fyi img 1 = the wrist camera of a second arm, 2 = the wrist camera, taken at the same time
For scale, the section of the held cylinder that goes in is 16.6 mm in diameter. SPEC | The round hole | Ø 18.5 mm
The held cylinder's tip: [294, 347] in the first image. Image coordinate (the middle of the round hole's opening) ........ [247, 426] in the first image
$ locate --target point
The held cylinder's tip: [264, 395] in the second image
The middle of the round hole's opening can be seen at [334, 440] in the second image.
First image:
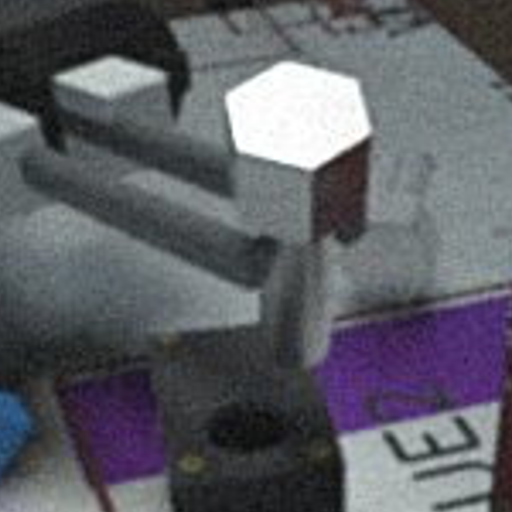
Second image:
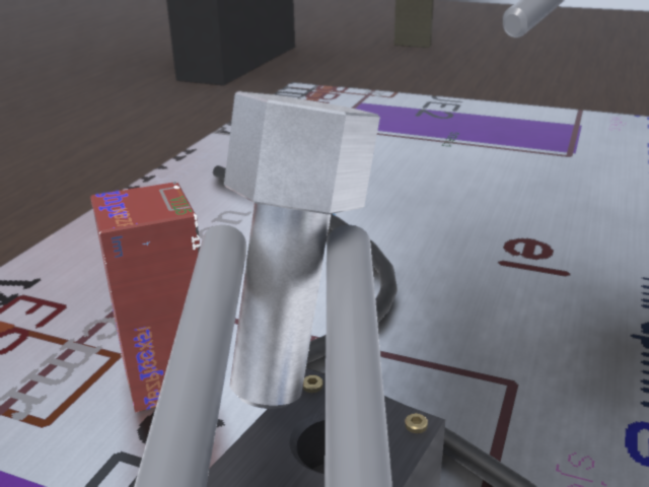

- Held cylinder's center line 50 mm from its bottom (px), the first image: [297, 182]
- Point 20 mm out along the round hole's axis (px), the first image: [243, 354]
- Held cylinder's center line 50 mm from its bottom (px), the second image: [296, 182]
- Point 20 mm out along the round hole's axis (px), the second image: [333, 375]
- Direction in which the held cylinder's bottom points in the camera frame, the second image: [-0.16, 0.96, 0.24]
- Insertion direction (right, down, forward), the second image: [0.01, 0.88, 0.48]
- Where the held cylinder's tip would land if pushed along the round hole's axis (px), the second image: [268, 443]
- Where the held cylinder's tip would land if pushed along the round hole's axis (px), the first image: [295, 400]
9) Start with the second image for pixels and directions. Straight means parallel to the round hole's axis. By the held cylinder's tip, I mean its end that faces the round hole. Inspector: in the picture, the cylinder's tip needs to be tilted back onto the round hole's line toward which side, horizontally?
Right
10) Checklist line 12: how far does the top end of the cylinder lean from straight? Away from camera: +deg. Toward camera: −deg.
14°
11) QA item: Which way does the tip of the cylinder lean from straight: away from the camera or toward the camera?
The tip leans 14° toward the camera.
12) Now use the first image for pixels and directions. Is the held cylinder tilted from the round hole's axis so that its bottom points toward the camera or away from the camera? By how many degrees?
Away, 18°
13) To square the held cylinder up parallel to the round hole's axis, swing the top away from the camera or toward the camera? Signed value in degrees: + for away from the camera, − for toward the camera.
18
